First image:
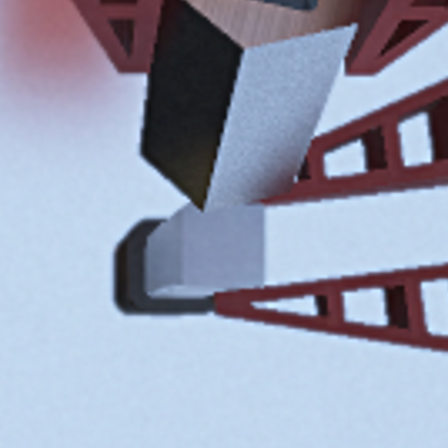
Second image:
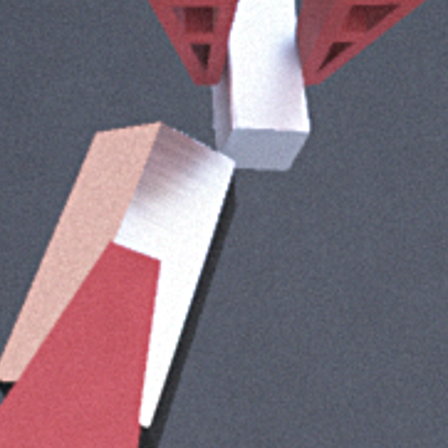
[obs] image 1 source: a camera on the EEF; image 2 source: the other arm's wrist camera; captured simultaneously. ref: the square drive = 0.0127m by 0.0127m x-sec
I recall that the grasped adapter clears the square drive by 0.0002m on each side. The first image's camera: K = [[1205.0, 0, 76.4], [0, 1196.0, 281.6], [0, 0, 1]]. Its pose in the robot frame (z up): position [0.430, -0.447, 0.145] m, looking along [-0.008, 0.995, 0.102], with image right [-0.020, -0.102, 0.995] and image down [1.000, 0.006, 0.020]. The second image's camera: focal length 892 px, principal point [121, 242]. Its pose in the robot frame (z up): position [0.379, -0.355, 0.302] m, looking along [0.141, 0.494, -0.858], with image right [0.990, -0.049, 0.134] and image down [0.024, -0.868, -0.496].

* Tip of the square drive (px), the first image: [223, 245]
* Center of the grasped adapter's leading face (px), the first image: [223, 136]
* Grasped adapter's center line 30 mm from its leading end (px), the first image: [252, 21]
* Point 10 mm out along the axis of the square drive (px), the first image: [233, 240]
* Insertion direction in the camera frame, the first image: [-0.02, 0.03, 1.00]
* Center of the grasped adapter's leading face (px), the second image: [168, 169]
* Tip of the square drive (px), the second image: [261, 149]
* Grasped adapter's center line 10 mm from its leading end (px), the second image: [149, 220]
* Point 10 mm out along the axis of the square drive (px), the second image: [266, 202]
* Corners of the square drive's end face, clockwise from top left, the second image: [233, 126], [310, 131], [287, 170], [216, 166]
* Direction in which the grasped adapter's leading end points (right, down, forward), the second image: [0.32, -0.84, 0.43]
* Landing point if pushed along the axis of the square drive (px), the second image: [167, 146]
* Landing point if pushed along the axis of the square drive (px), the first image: [219, 140]
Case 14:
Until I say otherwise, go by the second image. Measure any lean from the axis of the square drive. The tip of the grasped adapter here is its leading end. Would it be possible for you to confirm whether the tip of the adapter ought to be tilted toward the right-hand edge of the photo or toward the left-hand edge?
It ought to be tilted toward the left-hand edge.
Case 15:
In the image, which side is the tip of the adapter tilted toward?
Right
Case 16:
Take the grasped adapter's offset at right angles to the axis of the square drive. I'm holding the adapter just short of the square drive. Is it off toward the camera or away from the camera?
It's off toward the camera.
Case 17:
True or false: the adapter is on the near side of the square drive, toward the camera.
True
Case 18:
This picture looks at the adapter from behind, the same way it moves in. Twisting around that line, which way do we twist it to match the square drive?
Counterclockwise.
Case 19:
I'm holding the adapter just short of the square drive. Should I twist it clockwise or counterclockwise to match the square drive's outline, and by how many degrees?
Counterclockwise, 15.5 degrees.
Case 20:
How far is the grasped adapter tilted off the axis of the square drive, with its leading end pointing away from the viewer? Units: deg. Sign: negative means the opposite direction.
+4.2
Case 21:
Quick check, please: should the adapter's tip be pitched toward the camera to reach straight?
Yes
